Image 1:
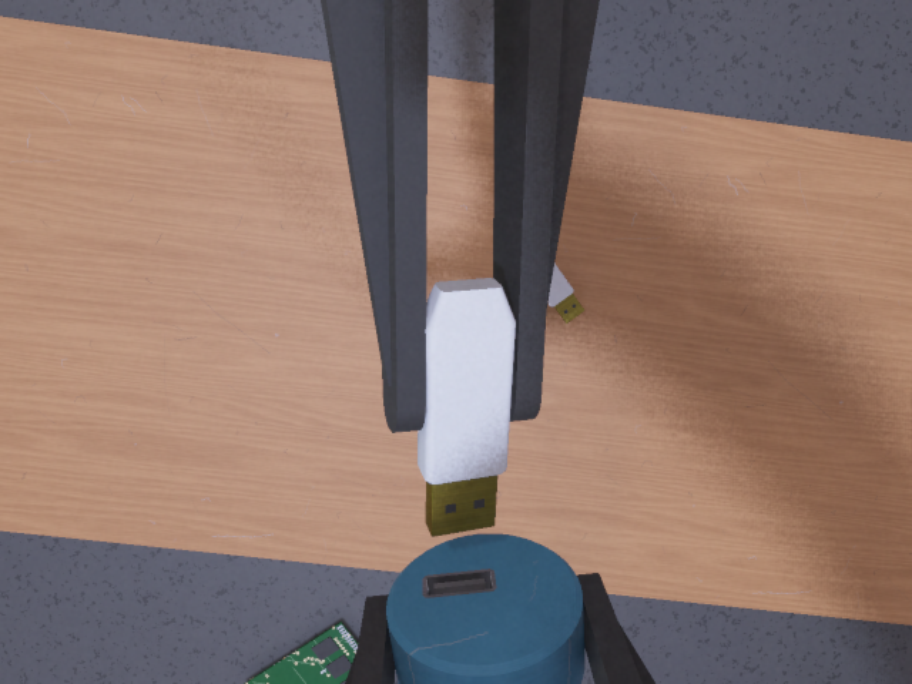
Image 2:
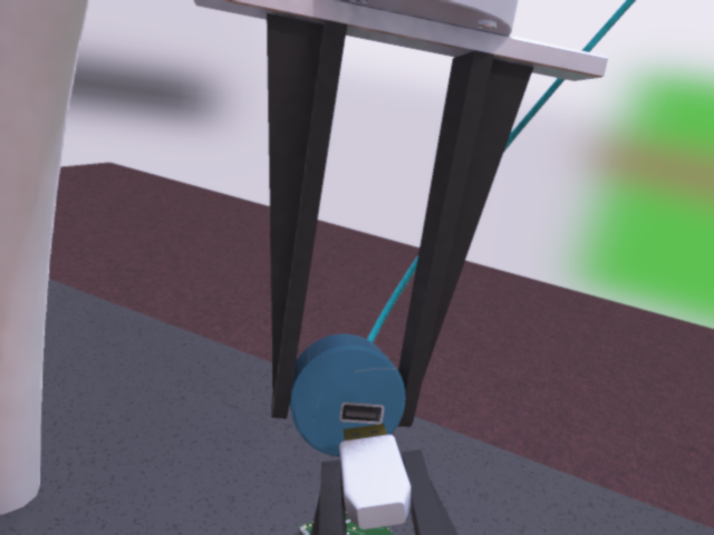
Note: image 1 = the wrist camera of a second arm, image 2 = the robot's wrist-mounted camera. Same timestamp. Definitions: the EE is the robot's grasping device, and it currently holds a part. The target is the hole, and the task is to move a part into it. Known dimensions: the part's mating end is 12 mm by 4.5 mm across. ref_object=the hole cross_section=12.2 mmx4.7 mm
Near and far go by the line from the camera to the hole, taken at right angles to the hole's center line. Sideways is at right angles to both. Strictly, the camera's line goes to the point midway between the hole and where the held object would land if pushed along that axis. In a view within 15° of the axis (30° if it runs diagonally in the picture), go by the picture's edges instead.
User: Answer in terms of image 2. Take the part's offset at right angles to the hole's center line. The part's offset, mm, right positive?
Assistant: -2.1 mm
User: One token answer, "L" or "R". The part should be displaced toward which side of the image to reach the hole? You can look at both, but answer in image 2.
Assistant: R
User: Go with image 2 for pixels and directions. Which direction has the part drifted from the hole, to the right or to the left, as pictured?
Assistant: It has drifted to the left.
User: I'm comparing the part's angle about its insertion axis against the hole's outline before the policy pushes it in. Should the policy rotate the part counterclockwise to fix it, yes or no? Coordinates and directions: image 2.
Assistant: No.
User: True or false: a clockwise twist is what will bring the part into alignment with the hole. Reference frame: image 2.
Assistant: True
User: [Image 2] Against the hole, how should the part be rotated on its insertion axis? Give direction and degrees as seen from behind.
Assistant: Clockwise 15°
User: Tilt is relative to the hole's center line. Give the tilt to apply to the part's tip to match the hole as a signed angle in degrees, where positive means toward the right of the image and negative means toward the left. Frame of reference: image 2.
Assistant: -6°
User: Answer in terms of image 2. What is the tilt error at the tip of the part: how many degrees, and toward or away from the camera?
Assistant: 4° away from the camera
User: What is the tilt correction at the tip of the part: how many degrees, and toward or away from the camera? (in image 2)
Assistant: 4° toward the camera
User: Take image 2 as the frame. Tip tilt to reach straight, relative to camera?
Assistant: 4° toward the camera.
